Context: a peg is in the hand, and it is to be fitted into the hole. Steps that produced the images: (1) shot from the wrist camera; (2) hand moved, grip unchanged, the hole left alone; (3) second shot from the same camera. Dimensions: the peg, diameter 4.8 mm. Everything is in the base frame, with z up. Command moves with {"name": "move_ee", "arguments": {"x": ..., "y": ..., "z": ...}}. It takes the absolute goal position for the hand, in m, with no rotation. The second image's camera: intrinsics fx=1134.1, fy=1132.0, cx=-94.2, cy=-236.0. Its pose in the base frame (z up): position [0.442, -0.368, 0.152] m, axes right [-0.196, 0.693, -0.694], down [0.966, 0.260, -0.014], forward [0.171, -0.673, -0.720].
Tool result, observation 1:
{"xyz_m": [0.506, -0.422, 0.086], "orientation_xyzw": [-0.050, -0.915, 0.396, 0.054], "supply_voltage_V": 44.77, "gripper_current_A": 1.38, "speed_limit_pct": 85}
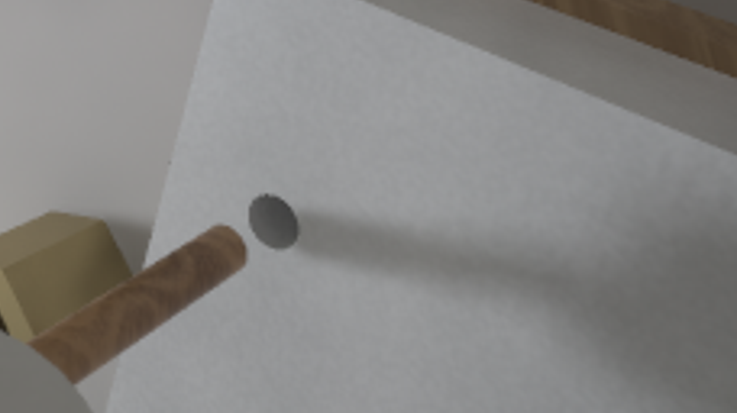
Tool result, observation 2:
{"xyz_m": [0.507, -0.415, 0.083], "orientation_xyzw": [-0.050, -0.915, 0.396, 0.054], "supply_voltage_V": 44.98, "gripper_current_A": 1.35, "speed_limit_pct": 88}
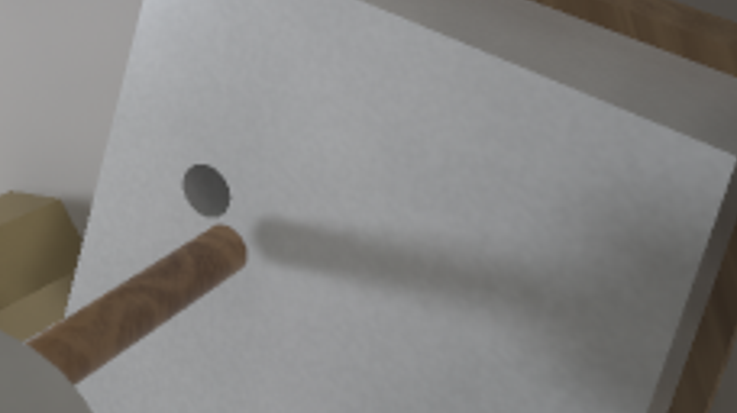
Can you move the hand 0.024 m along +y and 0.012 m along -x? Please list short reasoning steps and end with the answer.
Now at [0.507, -0.415, 0.083]
Move by [-0.012, 0.024, 0.000]
x: 0.507 - 0.012 = 0.495
y: -0.415 + 0.024 = -0.391
z: 0.083 + 0.000 = 0.083
Final answer: {"name": "move_ee", "arguments": {"x": 0.495, "y": -0.391, "z": 0.083}}
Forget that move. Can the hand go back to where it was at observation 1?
{"name": "move_ee", "arguments": {"x": 0.506, "y": -0.422, "z": 0.086}}
